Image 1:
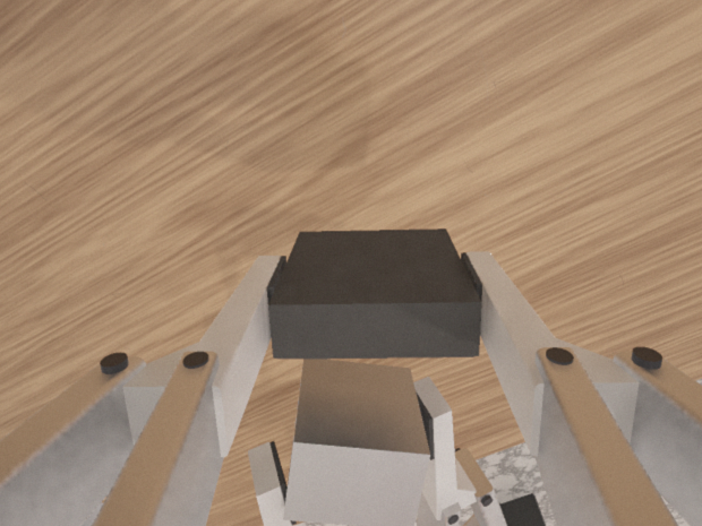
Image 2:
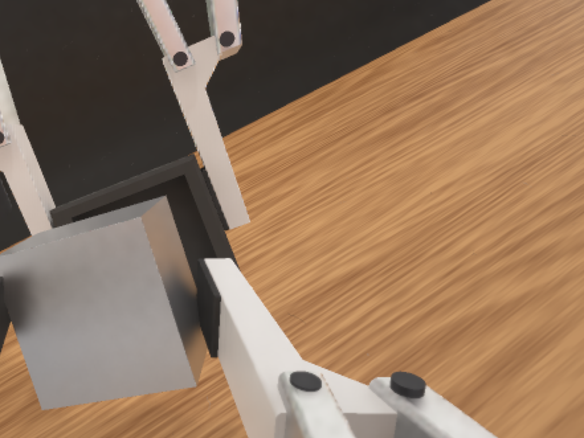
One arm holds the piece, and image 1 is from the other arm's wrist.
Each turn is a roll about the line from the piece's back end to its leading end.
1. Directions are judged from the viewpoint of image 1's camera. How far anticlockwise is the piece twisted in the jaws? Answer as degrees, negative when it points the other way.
-19
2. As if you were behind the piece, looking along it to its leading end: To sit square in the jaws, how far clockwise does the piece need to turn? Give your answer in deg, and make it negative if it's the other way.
19
